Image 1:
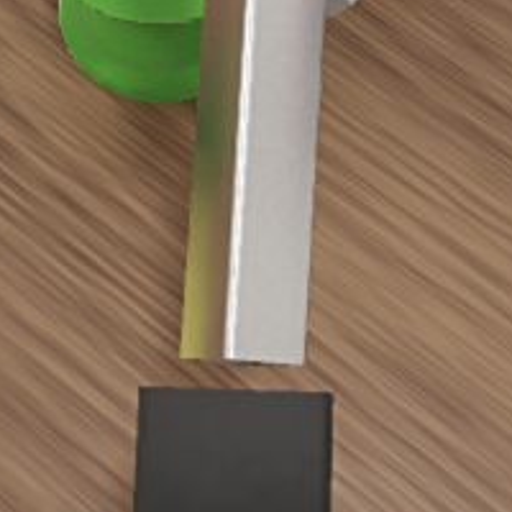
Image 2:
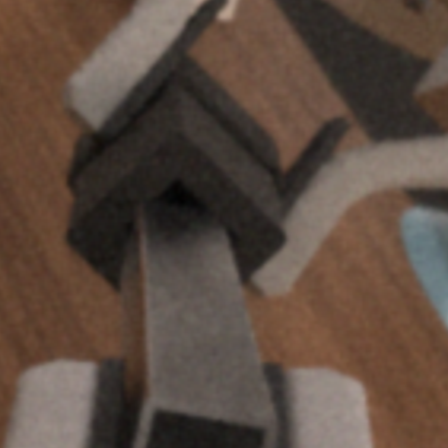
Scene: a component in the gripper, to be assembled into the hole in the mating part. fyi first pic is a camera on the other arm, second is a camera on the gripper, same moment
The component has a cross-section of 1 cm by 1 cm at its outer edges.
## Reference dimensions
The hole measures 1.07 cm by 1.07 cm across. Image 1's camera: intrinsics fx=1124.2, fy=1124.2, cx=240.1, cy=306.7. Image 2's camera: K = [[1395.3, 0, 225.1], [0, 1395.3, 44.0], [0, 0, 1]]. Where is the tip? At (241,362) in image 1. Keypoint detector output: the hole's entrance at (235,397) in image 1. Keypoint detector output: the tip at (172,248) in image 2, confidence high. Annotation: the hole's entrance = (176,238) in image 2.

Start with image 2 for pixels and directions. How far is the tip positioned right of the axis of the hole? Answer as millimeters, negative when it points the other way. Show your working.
Tip at (172,248), hole at (176,238)
Gap along the axis ≈ 3.8 mm
Pushed straight in, it lands at (172,236)
Its miss has a component of 4.0 px left
Scale that way ≈ 8.57 px/mm
Offset = 4.0 / 8.57 = 0.5 mm
Answer: -0.5

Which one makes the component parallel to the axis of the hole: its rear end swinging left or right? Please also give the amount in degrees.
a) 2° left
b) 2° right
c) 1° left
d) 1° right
a

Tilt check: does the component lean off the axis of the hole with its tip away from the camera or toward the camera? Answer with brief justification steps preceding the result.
If it were straight, the component would be seen about 21° from end-on
It's seen about 16° from end-on
Its rear end leans 21 - 16 = 5° toward the camera, so its tip points away from the camera
Answer: Away

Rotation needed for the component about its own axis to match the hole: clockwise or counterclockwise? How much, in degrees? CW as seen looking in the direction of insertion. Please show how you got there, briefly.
Across its tip, its midline runs from (129,240) to (215,256)
Matched to the hole, that would run from (141,218) to (202,278)
So it's rolled about 33° counterclockwise
Answer: 33° clockwise
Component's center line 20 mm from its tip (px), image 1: (253,176)
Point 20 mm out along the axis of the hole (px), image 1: (241,213)
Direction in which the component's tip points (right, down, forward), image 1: [-0.06, 0.99, -0.09]
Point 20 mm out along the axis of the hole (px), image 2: (176,307)
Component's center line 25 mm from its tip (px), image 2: (180,321)
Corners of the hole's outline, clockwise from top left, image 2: (111,238), (177,176), (241,239), (175,299)
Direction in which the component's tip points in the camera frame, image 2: [-0.07, -0.14, 0.99]
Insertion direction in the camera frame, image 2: [-0.04, -0.21, 0.98]
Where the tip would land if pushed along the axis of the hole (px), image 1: (240,398)

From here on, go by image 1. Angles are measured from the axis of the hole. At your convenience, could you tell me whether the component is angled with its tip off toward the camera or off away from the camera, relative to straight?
Away

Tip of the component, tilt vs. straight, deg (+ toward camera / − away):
-5°
